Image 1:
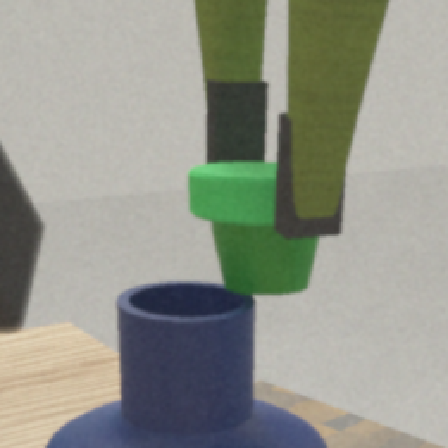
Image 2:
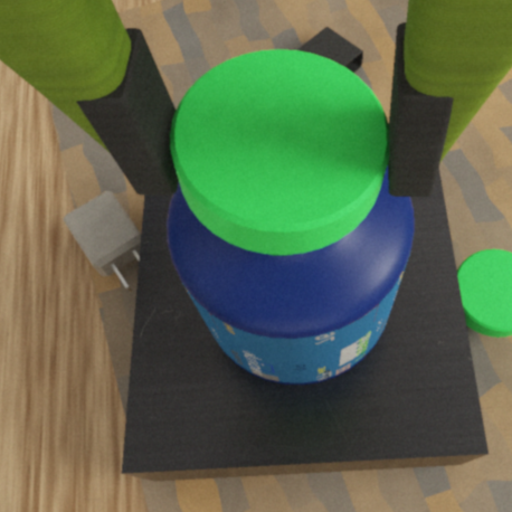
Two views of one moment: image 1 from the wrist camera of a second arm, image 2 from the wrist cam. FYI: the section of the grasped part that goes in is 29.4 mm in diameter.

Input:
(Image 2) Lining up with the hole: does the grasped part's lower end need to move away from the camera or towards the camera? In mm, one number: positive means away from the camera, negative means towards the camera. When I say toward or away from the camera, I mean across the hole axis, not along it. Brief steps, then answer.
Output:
Image 2: lower end at (280, 210), hole at (281, 132)
Image 1: lower end at (266, 286), hole at (186, 299)
Let g be the gap along the axis, d the offset away from image 2's camera, and s the offset to the right in image 2
s ≈ -2.4 mm
In image 2 it looks -17.7 mm out along the axis: 0.6 g + 0.8 d + 0.01 s = -17.7
In image 1 it looks 3.9 mm out along the axis: 0.96 g - 0.14 d + 0.26 s = 3.9
Solving: g = 1.3 mm, d = -23.1 mm
=> 23.1
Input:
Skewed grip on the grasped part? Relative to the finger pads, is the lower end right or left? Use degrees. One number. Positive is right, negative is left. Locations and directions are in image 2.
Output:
-7
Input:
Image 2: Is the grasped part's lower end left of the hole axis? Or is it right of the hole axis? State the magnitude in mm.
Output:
Left, 2.4 mm
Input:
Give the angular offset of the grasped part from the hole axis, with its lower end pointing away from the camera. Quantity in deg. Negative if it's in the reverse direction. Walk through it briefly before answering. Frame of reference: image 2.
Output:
If it were straight, the grasped part would be seen about 29° from end-on
It's seen about 29° from end-on
Its rear end leans 29 - 29 = 0°
=> 0
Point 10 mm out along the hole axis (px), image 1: (186, 262)
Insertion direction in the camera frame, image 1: [-0.05, 0.91, 0.41]
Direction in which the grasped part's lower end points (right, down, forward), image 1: [-0.02, 0.94, 0.35]
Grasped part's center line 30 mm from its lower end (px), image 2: (281, 133)
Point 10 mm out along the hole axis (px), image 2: (279, 107)
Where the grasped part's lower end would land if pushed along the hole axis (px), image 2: (280, 213)
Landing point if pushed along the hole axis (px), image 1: (266, 290)
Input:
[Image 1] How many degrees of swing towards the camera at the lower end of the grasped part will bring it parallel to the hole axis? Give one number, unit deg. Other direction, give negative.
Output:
-4
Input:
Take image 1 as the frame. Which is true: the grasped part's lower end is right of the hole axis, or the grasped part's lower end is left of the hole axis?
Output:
Right
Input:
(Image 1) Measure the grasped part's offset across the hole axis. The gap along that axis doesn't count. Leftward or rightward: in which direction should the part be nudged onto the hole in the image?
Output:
Leftward
